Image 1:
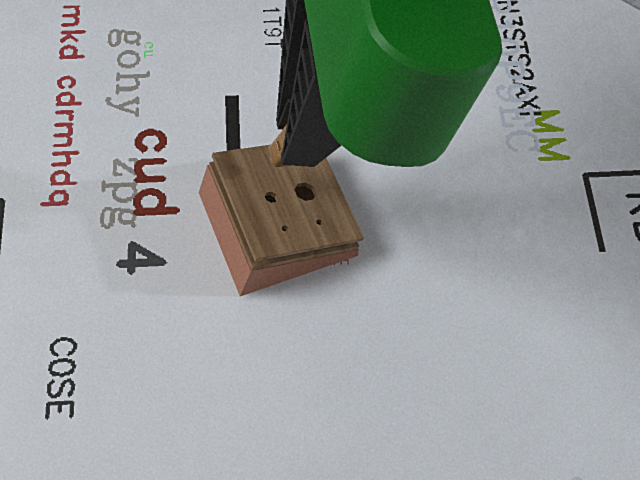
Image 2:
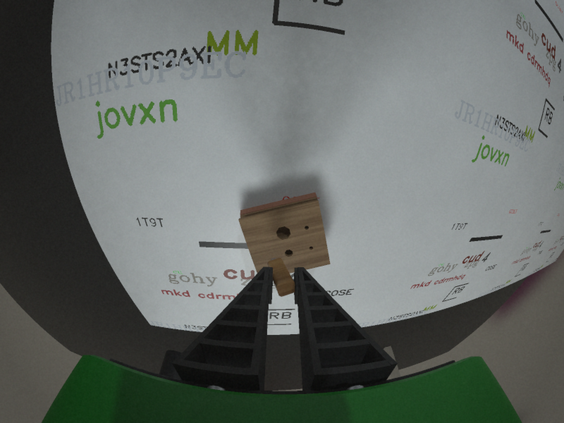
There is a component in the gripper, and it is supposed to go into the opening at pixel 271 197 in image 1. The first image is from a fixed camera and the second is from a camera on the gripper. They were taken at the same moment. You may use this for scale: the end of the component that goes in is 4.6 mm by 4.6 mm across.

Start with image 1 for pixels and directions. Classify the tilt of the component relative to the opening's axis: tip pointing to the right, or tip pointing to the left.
left
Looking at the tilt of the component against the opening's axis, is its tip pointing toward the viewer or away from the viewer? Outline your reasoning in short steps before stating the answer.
Tip at [275, 161]
10 mm back along its center line: [284, 150]
If it were straight, that would be at [282, 145]
The difference has a component of 4.0 px toward the viewer
At about 2.05 px/mm, that's 4.0 / 2.05 = 2.0 mm
Its rear end leans asin(2.0 / 10) = 12° that way, so its tip points away from the viewer
So: away
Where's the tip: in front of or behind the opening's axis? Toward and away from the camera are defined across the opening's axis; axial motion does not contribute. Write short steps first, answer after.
Image 1: tip at [275, 161], opening at [271, 197]
Image 2: tip at [273, 260], opening at [288, 253]
Let g be the gap along the axis, d the offset away from image 1's camera, and s the offset to the right in image 1
s ≈ -3.6 mm
In image 1 it looks 12.8 mm out along the axis: 0.63 g + 0.78 d + 0.01 s = 12.8
In image 2 it looks 4.0 mm out along the axis: 0.5 g - 0.41 d - 0.76 s = 4.0
Solving: g = 9.6 mm, d = 8.7 mm
So: behind
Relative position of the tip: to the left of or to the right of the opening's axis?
left
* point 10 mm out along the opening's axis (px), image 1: [277, 181]
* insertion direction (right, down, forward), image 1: [-0.28, 0.55, 0.79]
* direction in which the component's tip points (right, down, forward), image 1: [-0.37, 0.33, 0.87]
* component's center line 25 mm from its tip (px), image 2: [284, 283]
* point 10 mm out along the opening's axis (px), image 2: [289, 261]
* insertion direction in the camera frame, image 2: [0.00, -0.33, 0.94]
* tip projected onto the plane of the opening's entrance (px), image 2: [273, 252]
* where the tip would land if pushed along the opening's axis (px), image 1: [269, 177]
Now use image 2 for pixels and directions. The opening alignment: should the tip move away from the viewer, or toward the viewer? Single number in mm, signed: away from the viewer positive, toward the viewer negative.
+0.4
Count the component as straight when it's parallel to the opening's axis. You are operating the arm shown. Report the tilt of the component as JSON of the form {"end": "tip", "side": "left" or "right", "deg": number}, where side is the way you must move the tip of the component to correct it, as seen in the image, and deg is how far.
{"end": "tip", "side": "right", "deg": 14}
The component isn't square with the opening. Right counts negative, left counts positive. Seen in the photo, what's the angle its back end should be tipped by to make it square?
14°
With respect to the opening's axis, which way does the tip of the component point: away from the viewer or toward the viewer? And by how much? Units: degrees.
away, 4°
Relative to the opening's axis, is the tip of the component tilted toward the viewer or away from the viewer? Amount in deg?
away, 4°
